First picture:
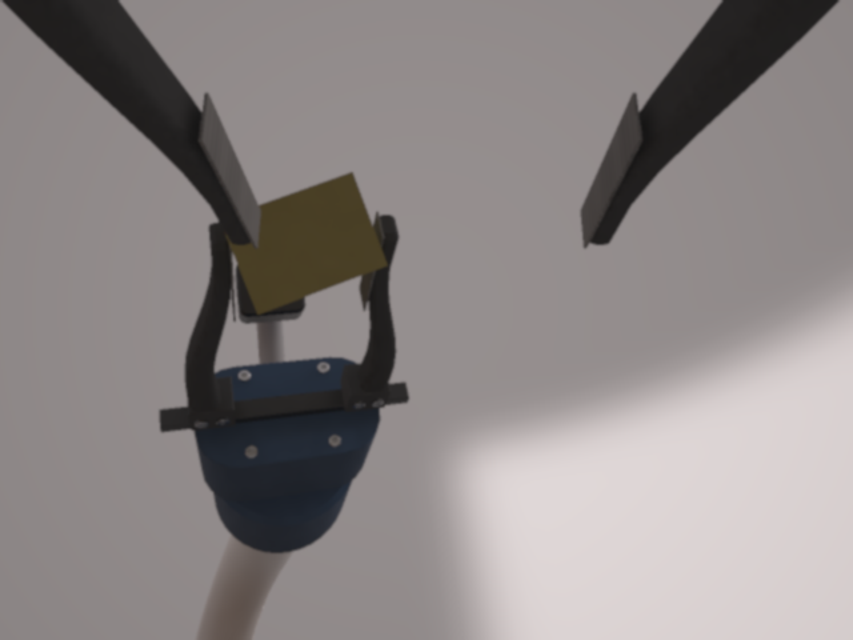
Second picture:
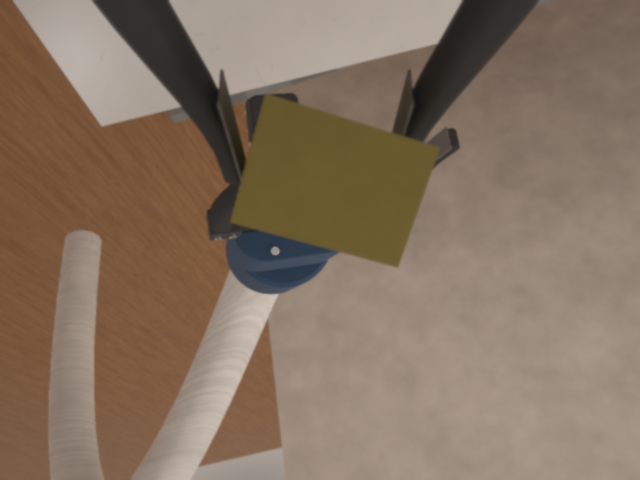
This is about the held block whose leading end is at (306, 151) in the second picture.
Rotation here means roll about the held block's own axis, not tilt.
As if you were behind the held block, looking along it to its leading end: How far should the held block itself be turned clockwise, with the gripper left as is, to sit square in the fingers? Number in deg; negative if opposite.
-17
